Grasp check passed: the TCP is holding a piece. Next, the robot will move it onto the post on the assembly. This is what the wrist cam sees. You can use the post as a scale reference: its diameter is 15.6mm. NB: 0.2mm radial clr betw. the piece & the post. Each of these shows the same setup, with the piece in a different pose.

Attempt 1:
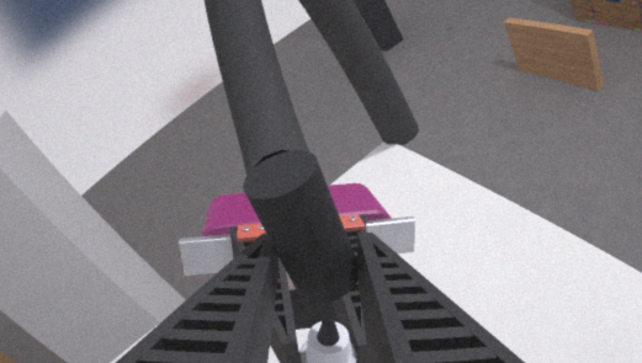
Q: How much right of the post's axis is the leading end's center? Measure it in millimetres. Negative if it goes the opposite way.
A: 0

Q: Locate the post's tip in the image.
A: [328, 324]

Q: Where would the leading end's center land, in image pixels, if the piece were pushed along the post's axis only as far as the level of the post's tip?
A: [327, 320]

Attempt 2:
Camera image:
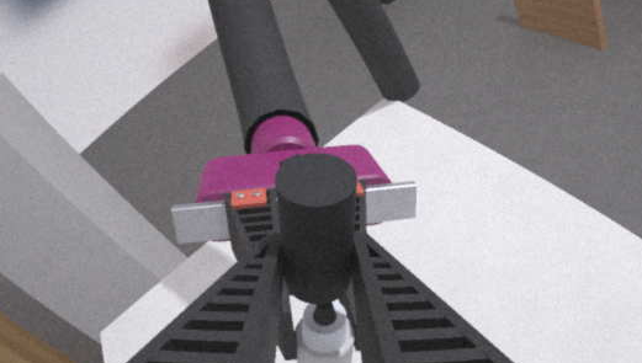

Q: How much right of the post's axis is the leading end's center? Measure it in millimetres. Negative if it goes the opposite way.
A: -2

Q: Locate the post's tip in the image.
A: [324, 303]

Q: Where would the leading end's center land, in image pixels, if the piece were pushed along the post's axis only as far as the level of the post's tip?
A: [318, 294]

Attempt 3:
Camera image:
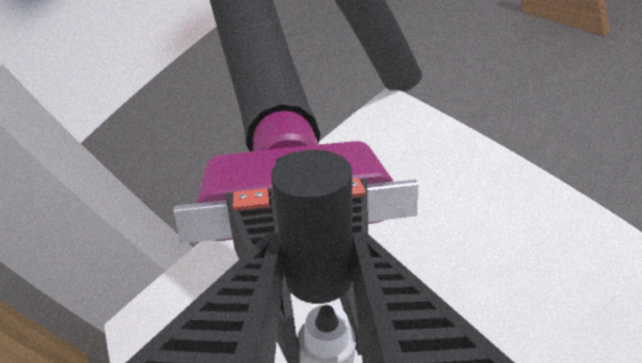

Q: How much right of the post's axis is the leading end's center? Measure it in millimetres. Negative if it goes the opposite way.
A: -2

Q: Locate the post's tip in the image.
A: [326, 310]

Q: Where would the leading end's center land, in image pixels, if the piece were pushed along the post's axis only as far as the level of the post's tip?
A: [319, 300]

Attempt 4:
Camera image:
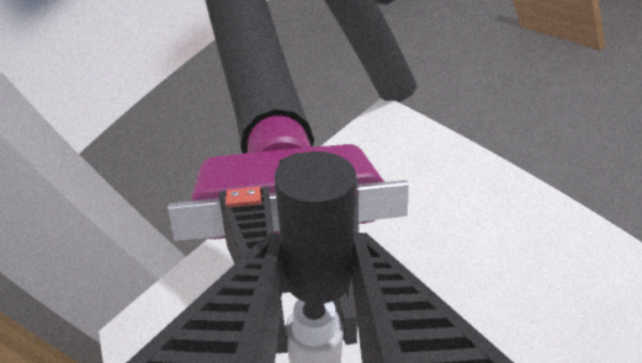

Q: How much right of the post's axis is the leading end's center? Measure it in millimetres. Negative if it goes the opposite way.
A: +1

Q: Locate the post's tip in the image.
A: [313, 297]

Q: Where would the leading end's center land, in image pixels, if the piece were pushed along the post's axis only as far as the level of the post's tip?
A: [318, 300]
